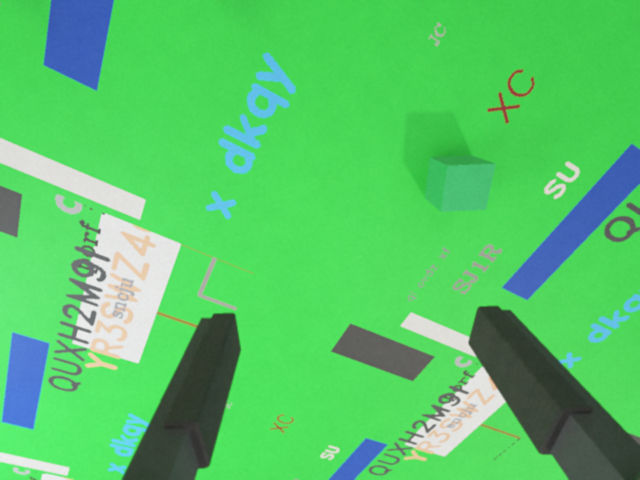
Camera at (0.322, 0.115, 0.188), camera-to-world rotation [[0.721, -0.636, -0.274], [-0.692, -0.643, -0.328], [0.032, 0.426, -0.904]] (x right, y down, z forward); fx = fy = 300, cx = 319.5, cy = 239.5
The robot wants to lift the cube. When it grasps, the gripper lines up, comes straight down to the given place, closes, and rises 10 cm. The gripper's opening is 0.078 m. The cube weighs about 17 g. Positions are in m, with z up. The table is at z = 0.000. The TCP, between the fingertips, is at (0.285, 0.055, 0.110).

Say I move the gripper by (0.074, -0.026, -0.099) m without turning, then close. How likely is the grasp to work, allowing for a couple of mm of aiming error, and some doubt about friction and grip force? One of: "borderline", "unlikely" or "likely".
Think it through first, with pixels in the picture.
Open fingertips: (389, 169) and (519, 167)
Their height above the table: 0.012 m
Way in: clear.
The fingers overlap it by 0.015 m from their tips.
Width at the pads: 0.026 m
Once gripped, the pads press on it head-on.
Weight: about 17 g
Center of mass: (456, 182), 0.010 m horizontally from the middle of where it's gripped
The pads can hold that.
Answer: likely

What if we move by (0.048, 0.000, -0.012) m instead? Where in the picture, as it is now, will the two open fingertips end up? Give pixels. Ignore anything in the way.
(343, 224) and (579, 219)

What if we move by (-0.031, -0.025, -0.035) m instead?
(252, 344) and (409, 339)

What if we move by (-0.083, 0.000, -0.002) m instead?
(109, 440) and (298, 433)

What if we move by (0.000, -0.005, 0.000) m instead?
(250, 339) and (478, 333)

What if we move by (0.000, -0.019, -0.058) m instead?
(290, 273) and (436, 270)

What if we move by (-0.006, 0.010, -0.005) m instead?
(206, 315) and (433, 309)

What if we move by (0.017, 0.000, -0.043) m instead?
(284, 242) and (457, 238)

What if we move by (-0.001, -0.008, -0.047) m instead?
(271, 272) and (431, 268)
